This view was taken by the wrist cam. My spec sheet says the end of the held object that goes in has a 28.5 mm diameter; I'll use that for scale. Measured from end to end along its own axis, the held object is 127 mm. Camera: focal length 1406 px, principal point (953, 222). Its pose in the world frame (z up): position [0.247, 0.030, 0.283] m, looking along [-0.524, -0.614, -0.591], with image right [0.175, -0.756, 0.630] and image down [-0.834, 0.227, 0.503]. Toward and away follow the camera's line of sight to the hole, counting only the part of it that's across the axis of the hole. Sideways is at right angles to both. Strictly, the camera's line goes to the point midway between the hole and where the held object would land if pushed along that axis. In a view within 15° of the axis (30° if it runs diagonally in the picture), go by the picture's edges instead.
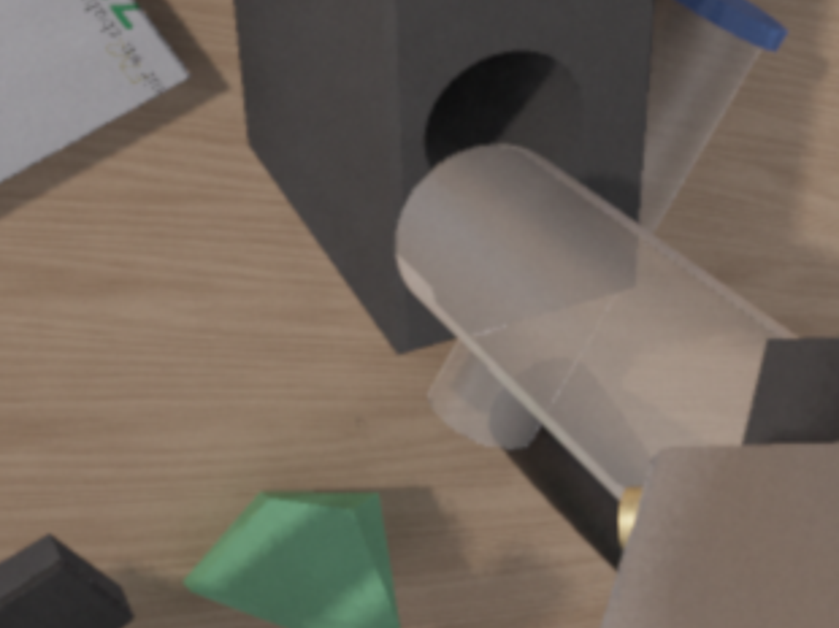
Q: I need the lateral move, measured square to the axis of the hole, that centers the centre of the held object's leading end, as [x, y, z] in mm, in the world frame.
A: [1.5, -15.4, 0.0]
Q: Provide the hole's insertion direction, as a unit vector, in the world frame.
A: [0.00, 0.00, -1.00]
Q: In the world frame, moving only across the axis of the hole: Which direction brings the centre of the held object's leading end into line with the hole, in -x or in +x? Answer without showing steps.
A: +x
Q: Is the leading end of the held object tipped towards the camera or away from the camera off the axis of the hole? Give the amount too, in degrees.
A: Away, 9 degrees
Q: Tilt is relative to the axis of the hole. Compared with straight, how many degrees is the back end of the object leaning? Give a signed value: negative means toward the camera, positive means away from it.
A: -9°
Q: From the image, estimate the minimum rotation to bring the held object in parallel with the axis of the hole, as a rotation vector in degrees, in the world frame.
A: [1, -11, 0]
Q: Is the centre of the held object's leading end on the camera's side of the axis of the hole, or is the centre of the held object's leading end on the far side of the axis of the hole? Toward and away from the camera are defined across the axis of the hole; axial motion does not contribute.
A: Camera's side
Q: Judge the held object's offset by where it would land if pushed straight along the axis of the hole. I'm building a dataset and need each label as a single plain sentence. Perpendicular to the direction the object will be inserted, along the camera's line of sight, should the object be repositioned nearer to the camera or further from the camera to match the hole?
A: It should be repositioned further from the camera.
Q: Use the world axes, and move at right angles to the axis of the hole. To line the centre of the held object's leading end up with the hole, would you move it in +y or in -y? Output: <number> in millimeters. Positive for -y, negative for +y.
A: 15.4
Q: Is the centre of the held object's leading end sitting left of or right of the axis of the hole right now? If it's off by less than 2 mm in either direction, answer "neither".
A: Left
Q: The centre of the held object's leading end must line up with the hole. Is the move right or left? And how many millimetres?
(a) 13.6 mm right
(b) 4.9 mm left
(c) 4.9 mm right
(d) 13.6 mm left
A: a
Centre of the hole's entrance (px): (506, 126)
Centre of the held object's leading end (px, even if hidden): (486, 230)
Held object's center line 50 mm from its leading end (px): (642, 361)
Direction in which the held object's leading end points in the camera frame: [-0.64, -0.34, 0.69]
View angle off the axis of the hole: 38 degrees
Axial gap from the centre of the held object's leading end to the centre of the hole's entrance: 25.8 mm
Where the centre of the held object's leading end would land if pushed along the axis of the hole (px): (418, 151)
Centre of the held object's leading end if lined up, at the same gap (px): (577, 200)
